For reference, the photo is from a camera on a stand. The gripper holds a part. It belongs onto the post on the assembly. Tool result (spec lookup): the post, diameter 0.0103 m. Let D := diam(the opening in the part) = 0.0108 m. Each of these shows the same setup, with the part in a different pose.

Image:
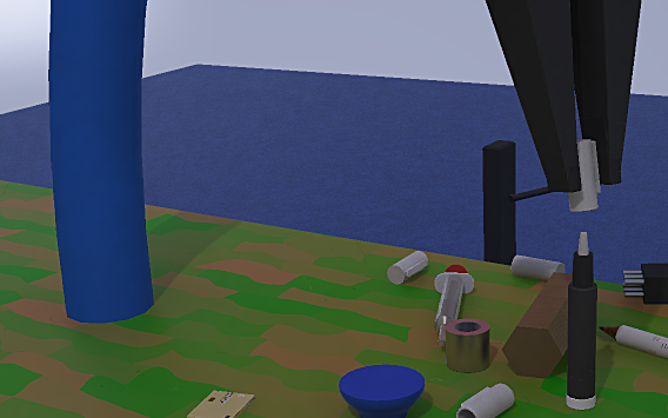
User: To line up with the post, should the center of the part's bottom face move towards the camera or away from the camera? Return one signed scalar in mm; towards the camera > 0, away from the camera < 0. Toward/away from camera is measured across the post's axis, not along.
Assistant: -0.2
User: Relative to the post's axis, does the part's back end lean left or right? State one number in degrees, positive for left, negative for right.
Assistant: 7
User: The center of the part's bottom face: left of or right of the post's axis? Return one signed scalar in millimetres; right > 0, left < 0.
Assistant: 0.0
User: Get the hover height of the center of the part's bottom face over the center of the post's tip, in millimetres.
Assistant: 11.5 mm

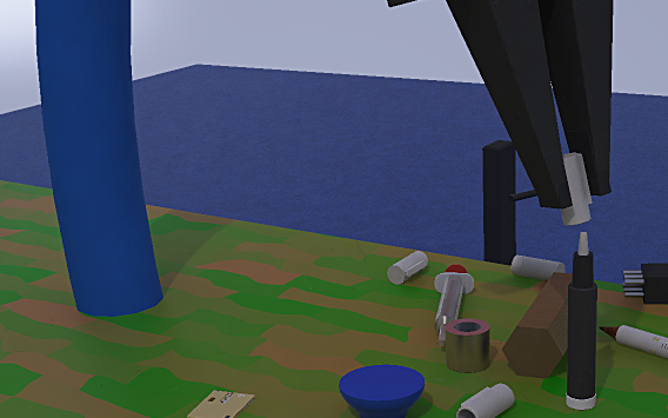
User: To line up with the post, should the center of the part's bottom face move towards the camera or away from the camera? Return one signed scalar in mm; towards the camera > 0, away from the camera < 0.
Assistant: 4.9
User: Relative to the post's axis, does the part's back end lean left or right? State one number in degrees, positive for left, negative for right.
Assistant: 12
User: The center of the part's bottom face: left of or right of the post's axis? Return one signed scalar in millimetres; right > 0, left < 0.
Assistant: -3.0
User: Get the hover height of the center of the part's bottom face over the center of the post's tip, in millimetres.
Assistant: 4.0 mm

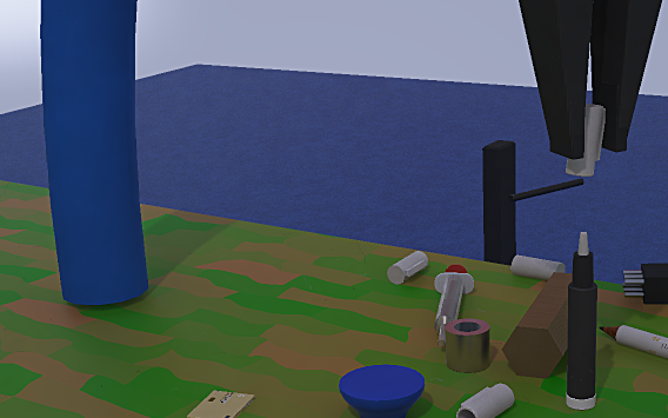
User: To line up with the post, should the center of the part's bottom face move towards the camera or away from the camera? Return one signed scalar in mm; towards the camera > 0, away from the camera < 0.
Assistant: 5.2
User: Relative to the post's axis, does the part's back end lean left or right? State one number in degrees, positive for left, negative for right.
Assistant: -7
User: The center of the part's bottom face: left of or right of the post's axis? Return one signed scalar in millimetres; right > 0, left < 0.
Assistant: -2.4
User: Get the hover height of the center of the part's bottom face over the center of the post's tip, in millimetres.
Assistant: 27.3 mm
